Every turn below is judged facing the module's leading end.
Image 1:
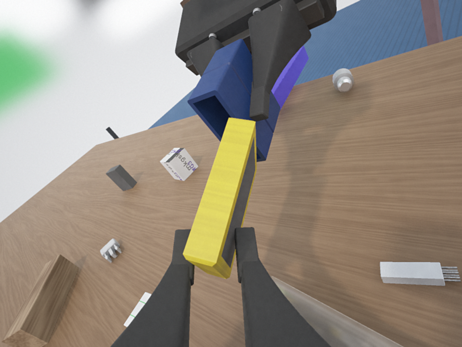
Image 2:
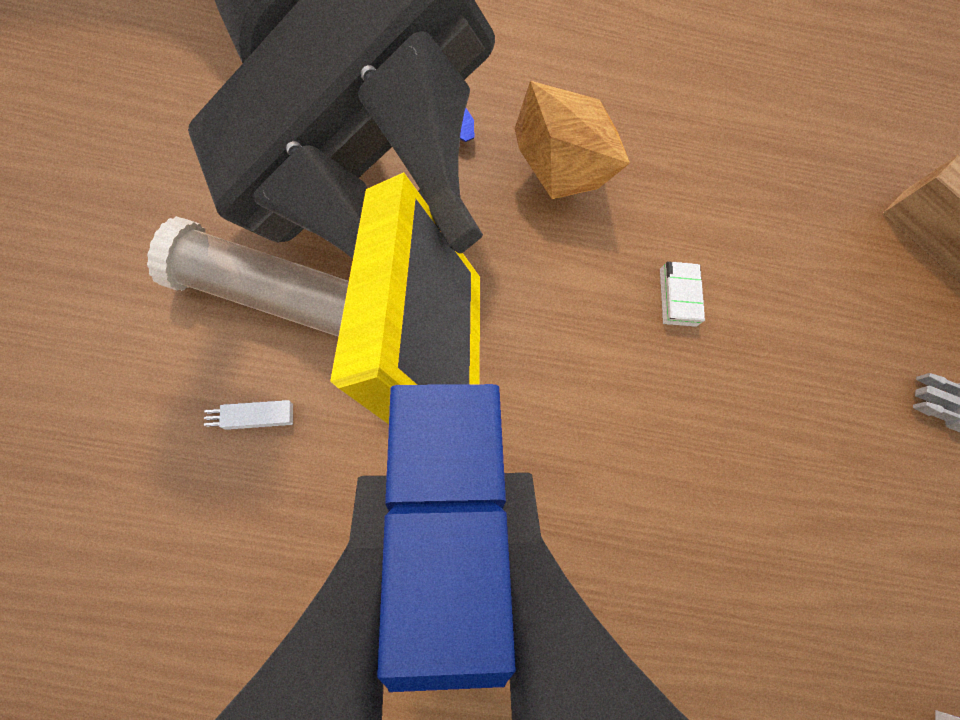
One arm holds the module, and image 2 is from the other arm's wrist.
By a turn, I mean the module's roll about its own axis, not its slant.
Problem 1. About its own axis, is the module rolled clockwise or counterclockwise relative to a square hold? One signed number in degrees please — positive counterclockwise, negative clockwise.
-9

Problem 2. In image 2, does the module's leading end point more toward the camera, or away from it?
toward

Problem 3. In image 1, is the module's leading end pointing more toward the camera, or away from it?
away
